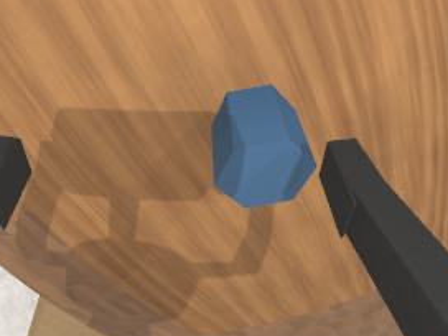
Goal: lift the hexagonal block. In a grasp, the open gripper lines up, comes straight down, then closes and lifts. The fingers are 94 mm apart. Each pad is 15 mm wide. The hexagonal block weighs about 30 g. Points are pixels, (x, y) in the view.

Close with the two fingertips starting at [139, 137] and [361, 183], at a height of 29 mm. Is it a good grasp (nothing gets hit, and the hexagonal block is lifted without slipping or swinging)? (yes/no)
yes
